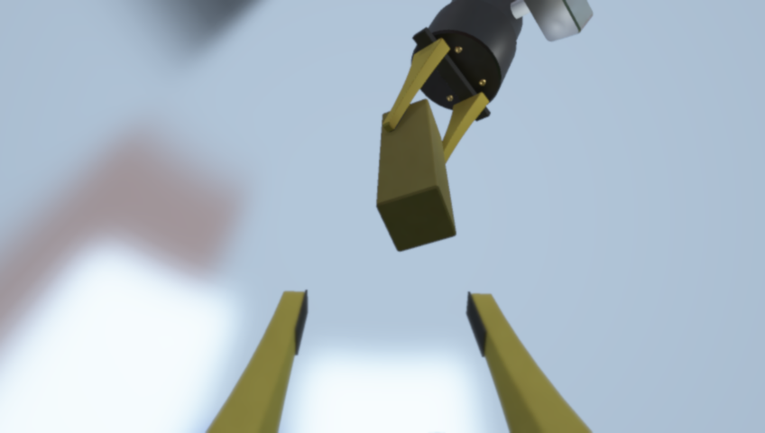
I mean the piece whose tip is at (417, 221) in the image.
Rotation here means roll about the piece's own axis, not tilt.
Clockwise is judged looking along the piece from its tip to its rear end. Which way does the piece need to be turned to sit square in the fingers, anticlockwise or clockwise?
anticlockwise

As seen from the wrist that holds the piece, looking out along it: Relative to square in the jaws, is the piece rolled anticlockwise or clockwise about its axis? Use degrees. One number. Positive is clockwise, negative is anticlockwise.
-19
